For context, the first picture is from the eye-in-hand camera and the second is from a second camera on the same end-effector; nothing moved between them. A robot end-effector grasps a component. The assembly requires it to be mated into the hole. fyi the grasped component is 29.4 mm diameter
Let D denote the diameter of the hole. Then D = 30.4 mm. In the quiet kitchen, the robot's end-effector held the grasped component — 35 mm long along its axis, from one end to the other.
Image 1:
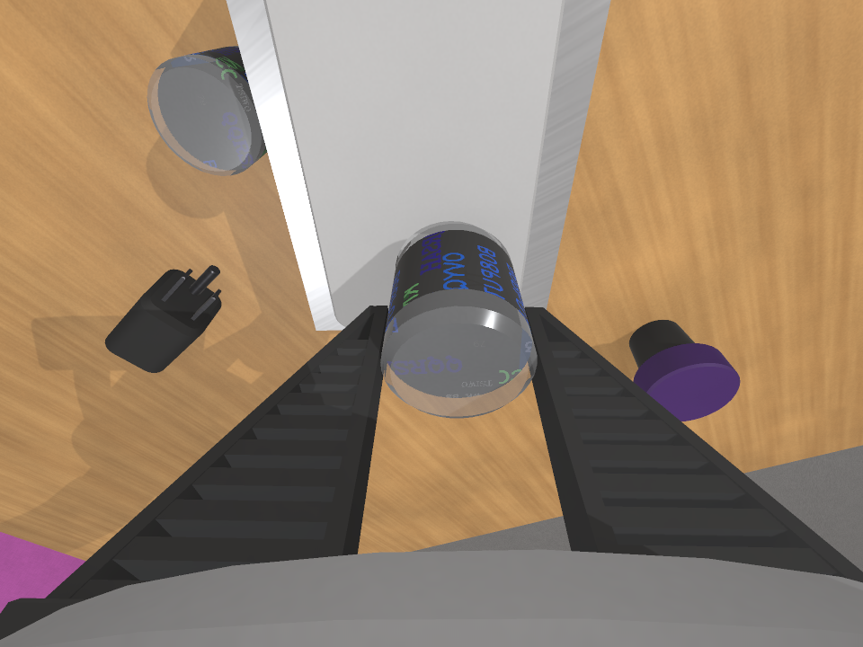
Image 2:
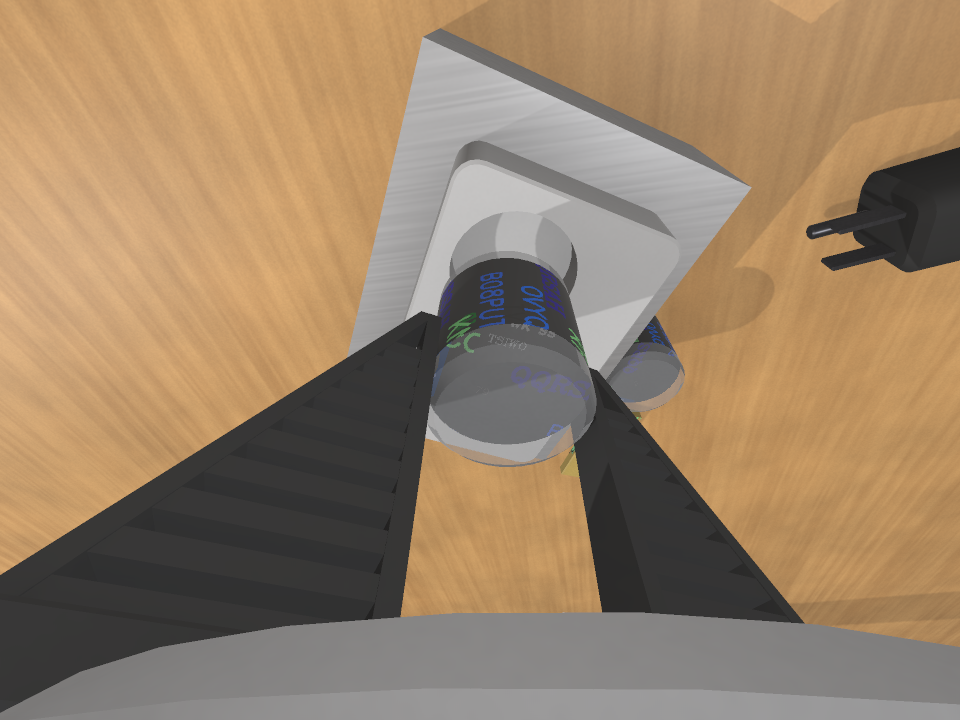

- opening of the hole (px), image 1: (450, 272)
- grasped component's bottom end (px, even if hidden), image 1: (453, 273)
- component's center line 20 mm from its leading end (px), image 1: (456, 323)
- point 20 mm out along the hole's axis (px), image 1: (451, 317)
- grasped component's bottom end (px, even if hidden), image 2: (504, 306)
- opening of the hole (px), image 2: (513, 274)
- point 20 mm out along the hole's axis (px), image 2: (517, 321)
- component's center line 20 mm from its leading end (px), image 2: (506, 361)
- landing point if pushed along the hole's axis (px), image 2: (503, 288)
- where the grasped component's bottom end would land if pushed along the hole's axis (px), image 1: (452, 258)

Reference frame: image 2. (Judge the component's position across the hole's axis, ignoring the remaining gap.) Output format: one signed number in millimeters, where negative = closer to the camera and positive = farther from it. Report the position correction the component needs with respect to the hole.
-3.7

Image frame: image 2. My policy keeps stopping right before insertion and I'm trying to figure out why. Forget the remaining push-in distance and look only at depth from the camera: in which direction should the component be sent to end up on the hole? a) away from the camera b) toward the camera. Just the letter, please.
b

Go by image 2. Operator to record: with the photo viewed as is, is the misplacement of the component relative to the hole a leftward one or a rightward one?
Leftward

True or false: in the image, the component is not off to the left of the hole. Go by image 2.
False

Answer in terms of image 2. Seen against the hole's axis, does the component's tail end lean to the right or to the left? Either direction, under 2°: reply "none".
none

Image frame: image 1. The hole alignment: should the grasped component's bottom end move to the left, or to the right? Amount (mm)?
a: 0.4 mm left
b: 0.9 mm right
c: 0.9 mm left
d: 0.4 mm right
c

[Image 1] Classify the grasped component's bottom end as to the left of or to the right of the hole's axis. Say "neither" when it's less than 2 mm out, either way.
neither

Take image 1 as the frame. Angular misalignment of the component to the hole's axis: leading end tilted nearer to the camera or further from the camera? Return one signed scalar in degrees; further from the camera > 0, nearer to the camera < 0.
0
